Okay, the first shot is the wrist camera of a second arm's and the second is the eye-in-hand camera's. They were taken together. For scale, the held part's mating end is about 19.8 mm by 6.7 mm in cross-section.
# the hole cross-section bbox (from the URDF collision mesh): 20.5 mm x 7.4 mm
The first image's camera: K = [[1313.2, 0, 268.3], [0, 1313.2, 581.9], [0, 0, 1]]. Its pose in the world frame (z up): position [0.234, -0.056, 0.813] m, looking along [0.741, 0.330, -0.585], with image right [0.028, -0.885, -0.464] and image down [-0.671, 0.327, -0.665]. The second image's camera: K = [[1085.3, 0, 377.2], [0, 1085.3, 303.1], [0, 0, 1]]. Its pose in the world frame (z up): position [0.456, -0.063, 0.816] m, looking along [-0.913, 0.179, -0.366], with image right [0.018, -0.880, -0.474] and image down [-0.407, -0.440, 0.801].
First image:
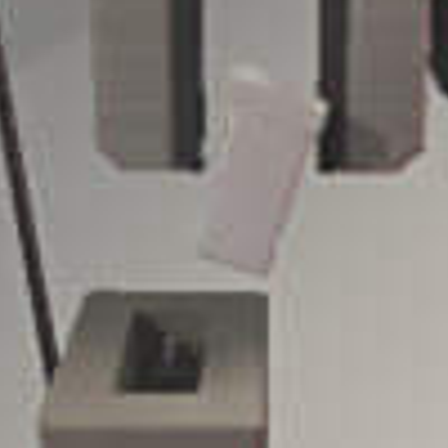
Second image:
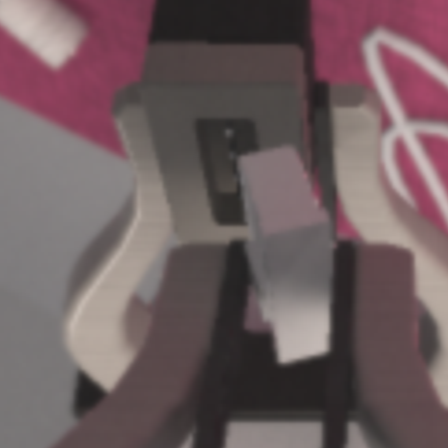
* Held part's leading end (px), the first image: x=230, y=243
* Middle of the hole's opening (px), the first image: x=164, y=348
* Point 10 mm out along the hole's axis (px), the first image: x=160, y=240
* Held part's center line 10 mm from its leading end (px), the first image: x=265, y=132
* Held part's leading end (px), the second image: x=273, y=212
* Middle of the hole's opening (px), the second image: x=233, y=175
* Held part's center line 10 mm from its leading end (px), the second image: x=294, y=270
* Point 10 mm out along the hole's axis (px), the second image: x=226, y=238
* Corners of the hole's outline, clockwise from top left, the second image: x=192, y=118, x=254, y=118, x=268, y=225, x=213, y=225
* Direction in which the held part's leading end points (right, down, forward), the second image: [-0.30, -0.71, 0.63]
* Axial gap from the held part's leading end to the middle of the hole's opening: 8.7 mm
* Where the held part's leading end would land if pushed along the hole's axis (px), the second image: x=278, y=157
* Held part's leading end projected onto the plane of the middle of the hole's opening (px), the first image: x=231, y=335
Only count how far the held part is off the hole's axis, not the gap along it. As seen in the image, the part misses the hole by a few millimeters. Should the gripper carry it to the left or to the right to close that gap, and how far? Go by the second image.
To the left, 5.4 mm
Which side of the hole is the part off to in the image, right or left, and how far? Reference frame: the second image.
Right, 5.4 mm
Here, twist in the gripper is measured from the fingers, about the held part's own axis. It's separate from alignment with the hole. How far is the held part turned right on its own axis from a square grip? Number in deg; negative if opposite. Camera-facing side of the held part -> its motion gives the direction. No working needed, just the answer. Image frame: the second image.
-1.2
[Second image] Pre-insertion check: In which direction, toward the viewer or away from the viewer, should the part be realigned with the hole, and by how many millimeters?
Away from the viewer, 4.2 mm
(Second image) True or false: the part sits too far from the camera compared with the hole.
False
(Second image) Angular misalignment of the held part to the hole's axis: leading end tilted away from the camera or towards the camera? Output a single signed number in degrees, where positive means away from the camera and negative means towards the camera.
10.3
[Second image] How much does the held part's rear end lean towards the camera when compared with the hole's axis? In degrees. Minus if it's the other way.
10.3
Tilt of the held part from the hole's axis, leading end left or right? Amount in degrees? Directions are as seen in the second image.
Left, 16.5°
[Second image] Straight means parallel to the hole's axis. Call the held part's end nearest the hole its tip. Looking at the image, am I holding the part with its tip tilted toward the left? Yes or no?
Yes
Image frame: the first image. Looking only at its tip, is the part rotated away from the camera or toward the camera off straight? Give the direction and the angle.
Toward the camera, 6.4°
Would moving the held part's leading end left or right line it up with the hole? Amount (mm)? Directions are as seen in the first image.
Left, 6.1 mm
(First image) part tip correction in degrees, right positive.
18.3
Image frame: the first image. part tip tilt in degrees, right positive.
-18.3
